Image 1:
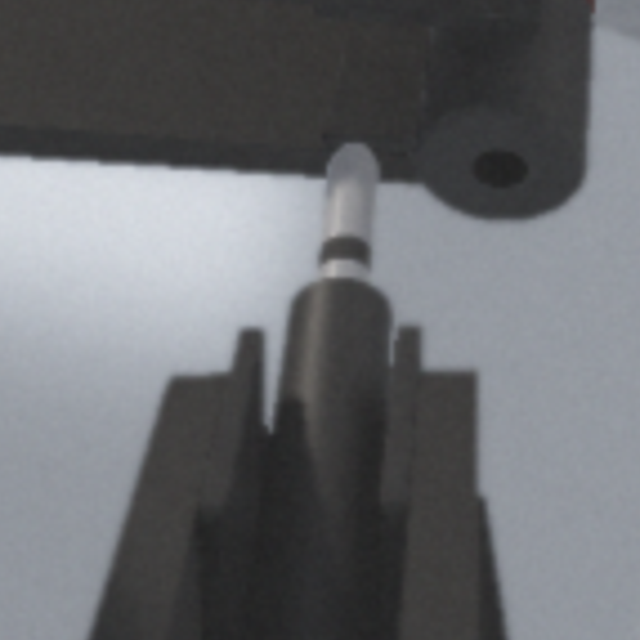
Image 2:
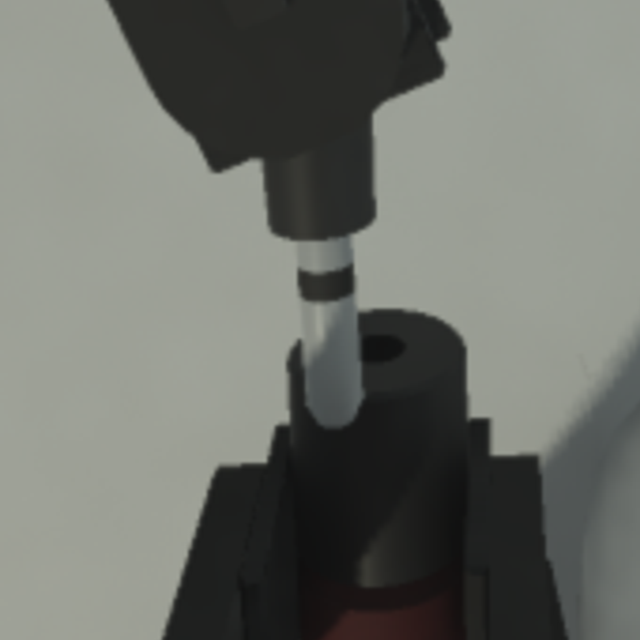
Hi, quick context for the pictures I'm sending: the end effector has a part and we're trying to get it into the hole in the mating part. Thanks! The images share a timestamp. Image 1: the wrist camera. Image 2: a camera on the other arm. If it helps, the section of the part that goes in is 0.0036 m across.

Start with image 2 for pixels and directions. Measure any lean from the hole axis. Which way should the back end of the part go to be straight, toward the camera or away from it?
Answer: Toward the camera, by 4°.

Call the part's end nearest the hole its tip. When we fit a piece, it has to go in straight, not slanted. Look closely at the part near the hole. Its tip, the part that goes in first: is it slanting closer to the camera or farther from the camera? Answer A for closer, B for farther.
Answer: A

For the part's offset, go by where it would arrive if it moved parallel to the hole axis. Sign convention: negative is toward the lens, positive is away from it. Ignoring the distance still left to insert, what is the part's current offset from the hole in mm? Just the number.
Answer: -9.9

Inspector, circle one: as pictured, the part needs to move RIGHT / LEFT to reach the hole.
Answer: Right

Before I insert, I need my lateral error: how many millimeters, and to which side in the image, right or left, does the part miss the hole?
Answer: 2.9 mm, left

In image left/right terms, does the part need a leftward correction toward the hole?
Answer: No
